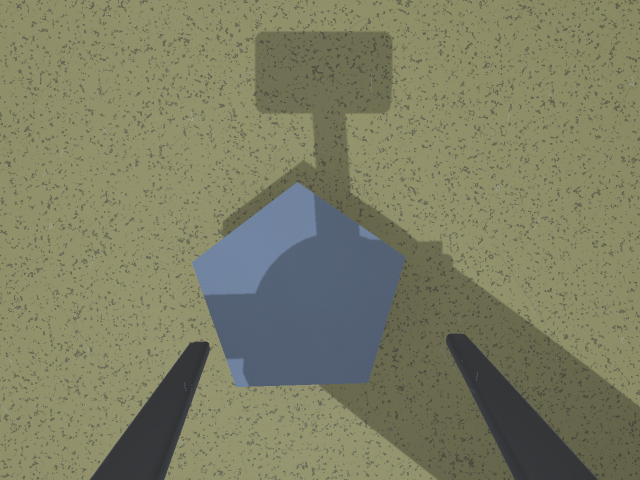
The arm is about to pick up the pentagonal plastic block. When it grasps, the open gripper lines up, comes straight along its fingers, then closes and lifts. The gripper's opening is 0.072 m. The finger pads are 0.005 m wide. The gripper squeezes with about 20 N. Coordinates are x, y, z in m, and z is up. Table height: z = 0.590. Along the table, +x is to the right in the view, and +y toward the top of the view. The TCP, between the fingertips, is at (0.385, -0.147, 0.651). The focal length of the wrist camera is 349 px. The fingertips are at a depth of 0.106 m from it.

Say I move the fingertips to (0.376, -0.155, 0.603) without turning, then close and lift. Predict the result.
It's held firmly, and lifts cleanly.

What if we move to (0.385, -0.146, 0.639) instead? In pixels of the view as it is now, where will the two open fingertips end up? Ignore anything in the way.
(220, 332) and (432, 325)

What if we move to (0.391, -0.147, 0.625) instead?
(246, 324) and (435, 318)
